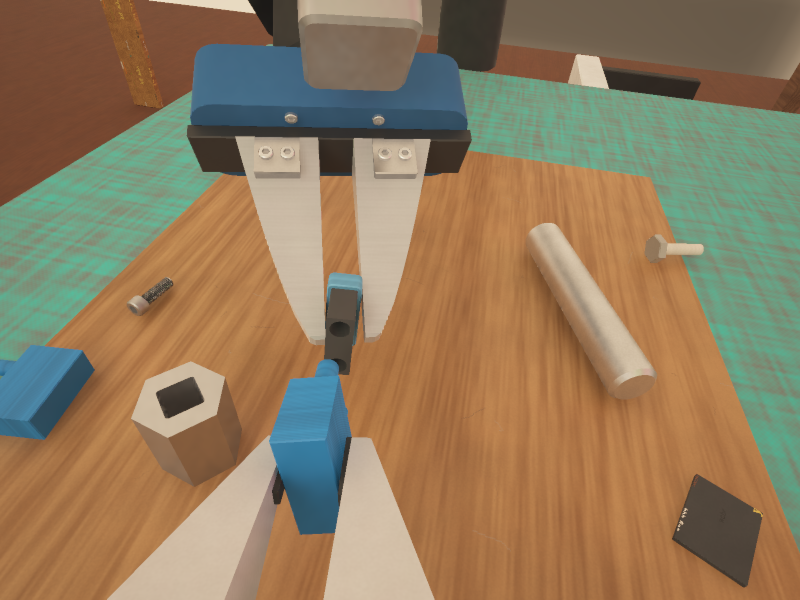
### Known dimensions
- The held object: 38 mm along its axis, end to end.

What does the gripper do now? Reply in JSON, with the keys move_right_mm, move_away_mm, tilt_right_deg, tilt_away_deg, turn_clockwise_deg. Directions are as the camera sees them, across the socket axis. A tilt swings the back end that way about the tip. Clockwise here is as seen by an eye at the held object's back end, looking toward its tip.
{"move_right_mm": 0.0, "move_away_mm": 0.0, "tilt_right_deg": 3, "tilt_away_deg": 9, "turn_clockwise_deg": 14}

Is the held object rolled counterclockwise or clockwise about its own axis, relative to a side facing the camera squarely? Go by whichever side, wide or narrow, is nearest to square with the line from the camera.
counterclockwise

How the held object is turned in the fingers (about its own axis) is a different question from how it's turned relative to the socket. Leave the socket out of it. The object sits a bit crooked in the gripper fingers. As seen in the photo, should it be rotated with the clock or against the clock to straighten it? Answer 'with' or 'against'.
with

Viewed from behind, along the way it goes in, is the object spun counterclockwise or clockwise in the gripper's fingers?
counterclockwise

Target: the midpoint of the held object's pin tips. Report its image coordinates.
(333, 389)

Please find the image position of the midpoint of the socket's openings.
(338, 348)

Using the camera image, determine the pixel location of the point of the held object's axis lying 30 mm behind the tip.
(317, 463)

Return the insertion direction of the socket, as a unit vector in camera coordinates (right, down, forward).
[-0.02, -0.63, 0.77]

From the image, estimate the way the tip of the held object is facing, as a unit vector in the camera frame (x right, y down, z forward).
[0.01, -0.49, 0.87]

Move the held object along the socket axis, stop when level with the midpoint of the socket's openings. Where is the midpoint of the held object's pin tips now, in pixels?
(338, 348)
